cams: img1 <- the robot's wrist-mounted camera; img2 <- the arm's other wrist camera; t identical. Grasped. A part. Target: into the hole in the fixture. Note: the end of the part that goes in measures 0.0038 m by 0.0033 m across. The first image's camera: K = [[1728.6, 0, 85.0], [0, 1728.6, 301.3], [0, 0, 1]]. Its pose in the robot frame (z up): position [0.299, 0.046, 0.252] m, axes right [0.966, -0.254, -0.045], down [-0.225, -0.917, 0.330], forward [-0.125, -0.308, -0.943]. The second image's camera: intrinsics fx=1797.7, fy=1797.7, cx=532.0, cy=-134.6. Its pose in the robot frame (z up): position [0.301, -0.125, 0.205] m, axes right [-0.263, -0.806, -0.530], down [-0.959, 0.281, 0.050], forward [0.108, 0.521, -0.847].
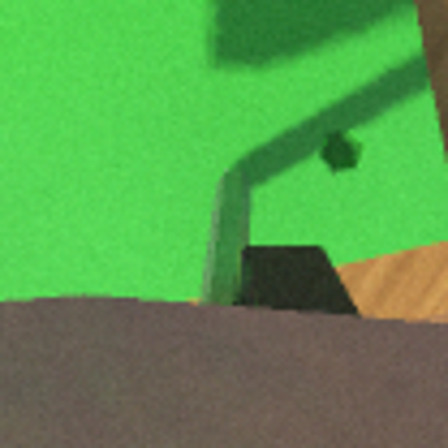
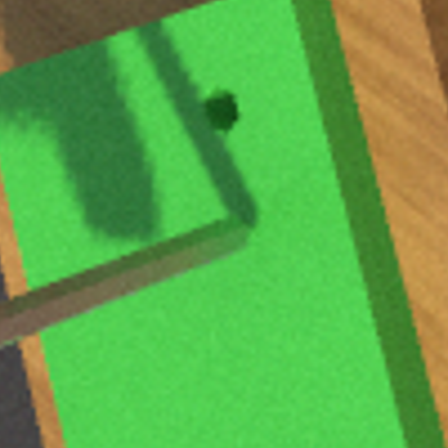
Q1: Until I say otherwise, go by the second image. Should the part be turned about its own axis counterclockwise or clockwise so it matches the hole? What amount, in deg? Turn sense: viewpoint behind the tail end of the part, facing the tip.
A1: Can't tell exactly from this view: probably between 1.0° counterclockwise and 30.0° counterclockwise. A closer look or another angle would help.
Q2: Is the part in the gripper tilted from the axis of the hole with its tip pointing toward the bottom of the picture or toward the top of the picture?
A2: Up
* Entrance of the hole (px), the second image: (219, 109)
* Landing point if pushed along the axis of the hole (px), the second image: (250, 228)
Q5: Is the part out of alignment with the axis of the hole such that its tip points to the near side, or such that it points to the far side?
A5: Near side
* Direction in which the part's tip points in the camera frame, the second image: [0.57, -0.11, 0.81]
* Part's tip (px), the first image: (234, 184)
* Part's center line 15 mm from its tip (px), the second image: (118, 278)
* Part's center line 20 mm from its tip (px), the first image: (229, 229)
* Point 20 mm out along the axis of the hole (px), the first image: (363, 204)
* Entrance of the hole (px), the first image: (343, 151)
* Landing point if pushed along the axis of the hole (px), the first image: (233, 179)
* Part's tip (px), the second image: (237, 232)
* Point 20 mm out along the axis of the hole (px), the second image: (65, 147)
